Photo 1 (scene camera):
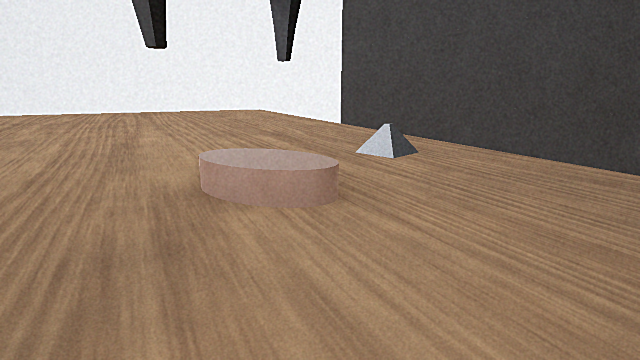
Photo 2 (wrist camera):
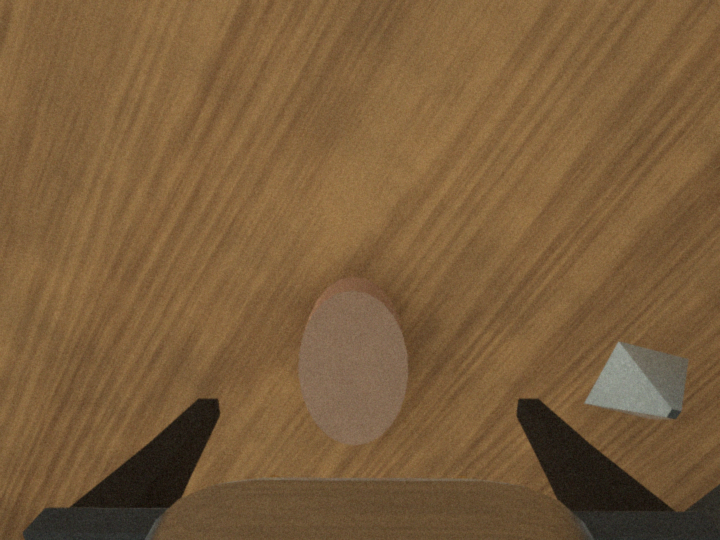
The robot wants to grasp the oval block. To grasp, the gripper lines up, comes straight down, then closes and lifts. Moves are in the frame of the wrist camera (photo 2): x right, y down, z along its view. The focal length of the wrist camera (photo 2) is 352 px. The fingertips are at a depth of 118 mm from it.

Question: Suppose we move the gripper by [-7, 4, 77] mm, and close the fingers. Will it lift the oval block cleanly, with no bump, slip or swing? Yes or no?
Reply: Yes
